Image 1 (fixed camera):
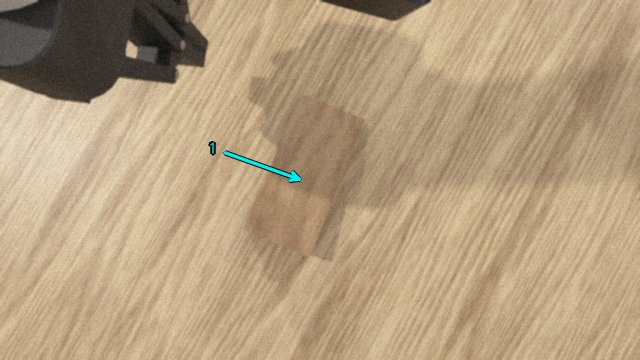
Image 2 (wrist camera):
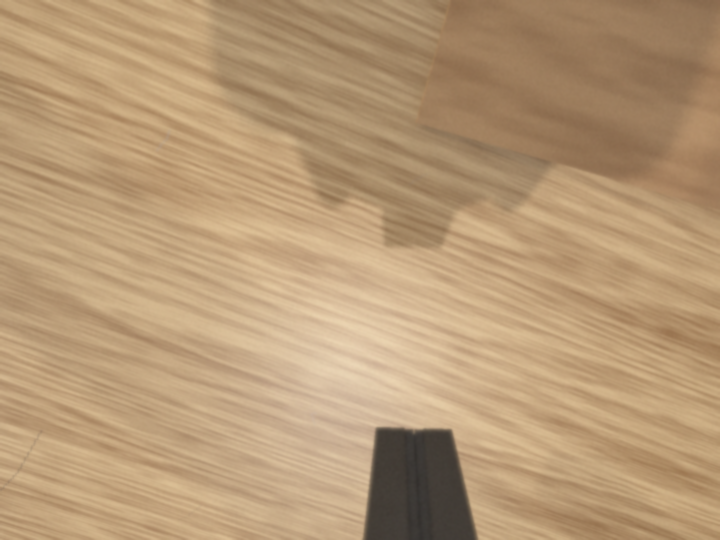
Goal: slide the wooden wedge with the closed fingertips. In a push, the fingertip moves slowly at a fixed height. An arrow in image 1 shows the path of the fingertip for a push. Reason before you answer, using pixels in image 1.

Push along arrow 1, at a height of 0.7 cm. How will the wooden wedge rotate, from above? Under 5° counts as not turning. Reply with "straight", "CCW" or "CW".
Center of mass: [298, 190]
Path: [225, 152] to [299, 179]
Looking along the push, its line passes 0.7 cm left of the center of mass.
Pushing on the left turns it clockwise.
Answer: CW
